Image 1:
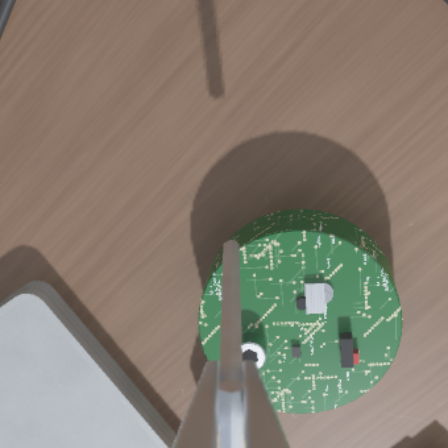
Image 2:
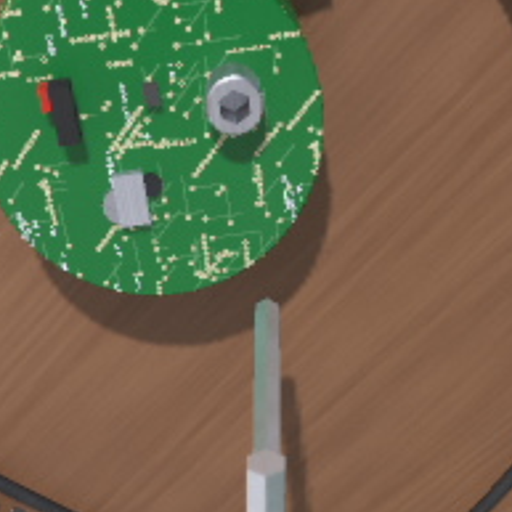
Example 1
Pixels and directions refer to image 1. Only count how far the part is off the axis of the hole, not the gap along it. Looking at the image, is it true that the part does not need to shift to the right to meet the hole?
No
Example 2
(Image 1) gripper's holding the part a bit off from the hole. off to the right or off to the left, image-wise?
to the left
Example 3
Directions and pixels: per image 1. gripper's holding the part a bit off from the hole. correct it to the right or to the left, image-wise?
to the right
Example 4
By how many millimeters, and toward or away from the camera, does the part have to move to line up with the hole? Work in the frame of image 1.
35.3 mm away from the camera.
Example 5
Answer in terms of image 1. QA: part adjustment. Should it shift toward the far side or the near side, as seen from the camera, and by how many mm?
Far side, 35.3 mm
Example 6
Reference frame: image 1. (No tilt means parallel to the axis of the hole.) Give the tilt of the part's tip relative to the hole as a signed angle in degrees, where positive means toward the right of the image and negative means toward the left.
-5°
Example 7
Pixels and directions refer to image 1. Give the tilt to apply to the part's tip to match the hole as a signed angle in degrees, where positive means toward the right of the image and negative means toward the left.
+5°
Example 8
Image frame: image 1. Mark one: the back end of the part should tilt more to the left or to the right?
left
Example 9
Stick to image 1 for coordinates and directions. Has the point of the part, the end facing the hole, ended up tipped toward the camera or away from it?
Away from it
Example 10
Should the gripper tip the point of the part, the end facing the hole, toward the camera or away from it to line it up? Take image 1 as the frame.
Toward the camera
